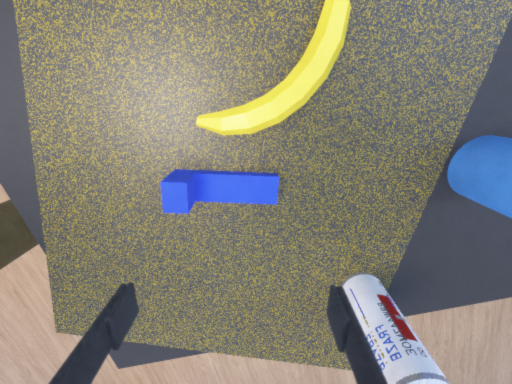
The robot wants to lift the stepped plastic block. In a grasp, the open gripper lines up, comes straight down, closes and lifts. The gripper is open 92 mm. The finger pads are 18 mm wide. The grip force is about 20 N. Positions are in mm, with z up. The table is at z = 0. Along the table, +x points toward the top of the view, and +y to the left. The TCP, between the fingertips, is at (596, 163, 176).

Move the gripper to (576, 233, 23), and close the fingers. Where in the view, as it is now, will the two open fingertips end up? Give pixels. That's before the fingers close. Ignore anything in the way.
(138, 206) and (223, 207)

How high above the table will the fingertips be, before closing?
23 mm

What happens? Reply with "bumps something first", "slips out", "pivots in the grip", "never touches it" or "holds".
holds
